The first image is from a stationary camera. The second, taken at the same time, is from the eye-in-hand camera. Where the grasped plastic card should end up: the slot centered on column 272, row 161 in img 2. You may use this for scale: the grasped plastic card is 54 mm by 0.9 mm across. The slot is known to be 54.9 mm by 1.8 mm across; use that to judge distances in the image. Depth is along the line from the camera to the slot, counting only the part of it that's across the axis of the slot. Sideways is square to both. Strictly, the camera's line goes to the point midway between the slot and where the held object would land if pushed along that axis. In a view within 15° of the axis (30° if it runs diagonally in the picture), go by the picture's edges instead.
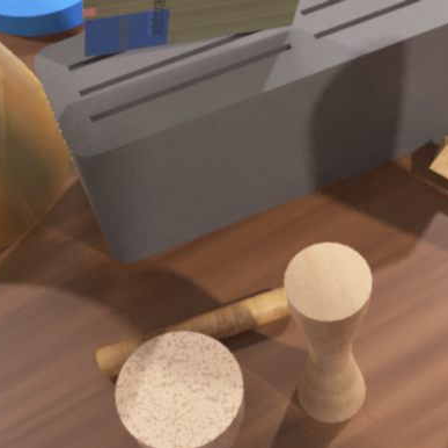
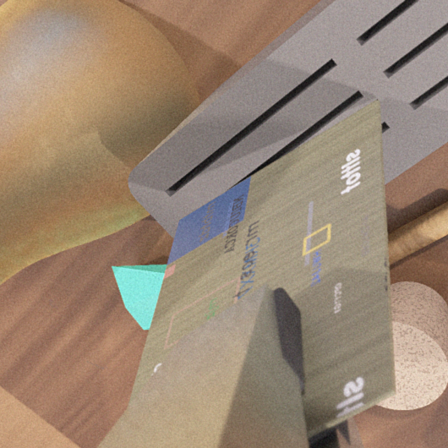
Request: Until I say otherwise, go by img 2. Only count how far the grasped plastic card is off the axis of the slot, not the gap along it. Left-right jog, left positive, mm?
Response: 0.9 mm
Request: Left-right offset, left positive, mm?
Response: -0.9 mm
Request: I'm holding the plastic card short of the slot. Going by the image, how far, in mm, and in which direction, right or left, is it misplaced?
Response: 0.9 mm, right
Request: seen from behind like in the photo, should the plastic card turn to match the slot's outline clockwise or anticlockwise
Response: anticlockwise
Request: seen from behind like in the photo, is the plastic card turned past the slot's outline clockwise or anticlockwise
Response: clockwise
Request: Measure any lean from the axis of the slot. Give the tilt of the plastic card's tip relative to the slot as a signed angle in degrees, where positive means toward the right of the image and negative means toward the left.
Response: -14.2°
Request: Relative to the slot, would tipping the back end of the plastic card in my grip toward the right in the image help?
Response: No
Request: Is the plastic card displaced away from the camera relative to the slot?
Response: No
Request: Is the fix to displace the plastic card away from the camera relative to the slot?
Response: Yes
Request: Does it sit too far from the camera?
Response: No.
